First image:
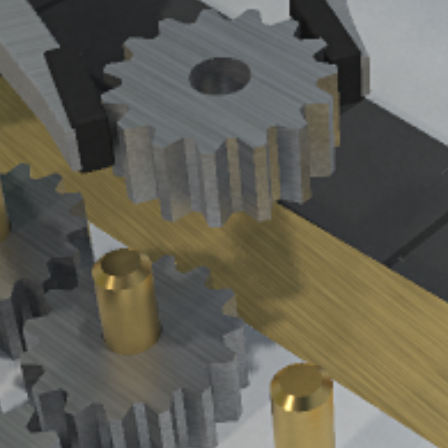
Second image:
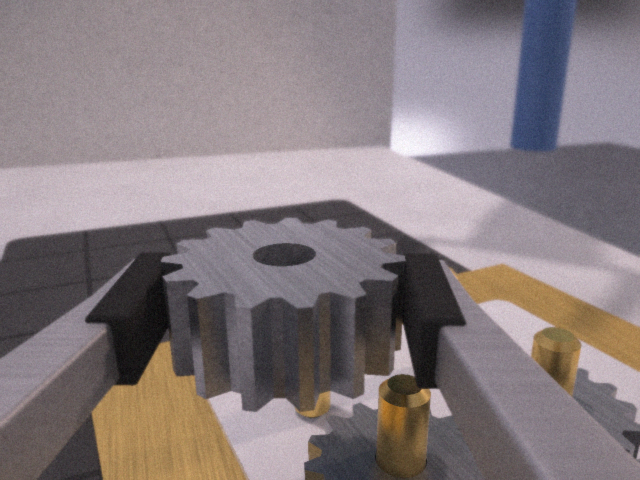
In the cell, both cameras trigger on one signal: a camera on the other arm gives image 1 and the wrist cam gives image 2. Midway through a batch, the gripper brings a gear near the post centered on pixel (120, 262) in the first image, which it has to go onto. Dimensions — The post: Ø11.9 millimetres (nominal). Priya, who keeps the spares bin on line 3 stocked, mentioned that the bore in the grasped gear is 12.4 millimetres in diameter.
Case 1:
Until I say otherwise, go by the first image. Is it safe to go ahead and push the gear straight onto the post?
Not yet. Move the gear 24.0 mm left and 12.5 mm towards the camera. Then slide it straight on.
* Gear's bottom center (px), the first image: (226,148)
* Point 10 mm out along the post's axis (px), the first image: (115,226)
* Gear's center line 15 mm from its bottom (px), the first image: (221,92)
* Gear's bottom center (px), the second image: (286,341)
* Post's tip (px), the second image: (404,384)
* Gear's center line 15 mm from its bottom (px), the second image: (284,274)
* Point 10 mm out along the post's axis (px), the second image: (407,345)
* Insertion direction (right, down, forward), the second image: [0.00, 0.94, 0.33]
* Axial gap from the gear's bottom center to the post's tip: 15.5 mm
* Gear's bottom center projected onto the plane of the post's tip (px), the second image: (288,404)
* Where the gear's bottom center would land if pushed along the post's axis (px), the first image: (232,203)
